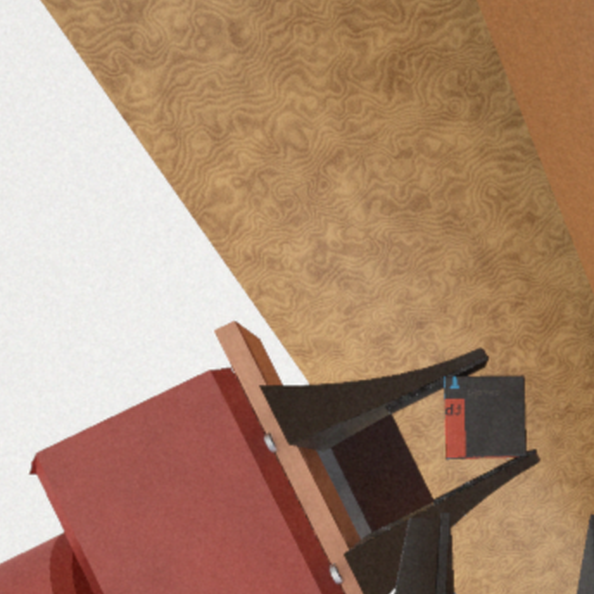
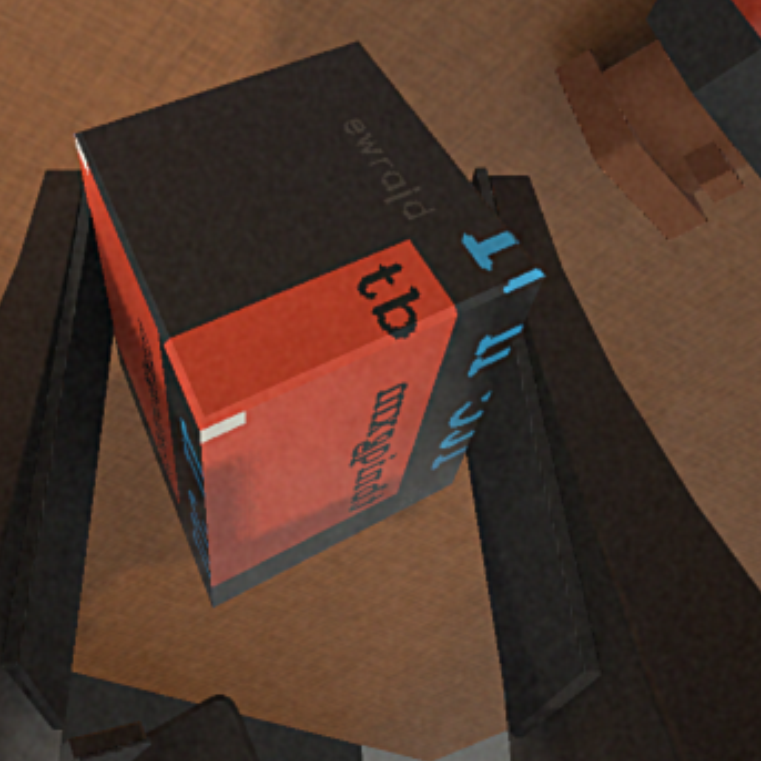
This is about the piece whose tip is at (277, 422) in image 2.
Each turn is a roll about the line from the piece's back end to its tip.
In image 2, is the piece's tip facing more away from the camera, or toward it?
away

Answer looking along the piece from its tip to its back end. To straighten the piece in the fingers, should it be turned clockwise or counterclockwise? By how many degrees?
25.4 degrees counterclockwise

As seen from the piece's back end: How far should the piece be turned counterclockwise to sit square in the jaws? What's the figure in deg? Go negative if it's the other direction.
-25.4

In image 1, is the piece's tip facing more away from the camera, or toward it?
toward
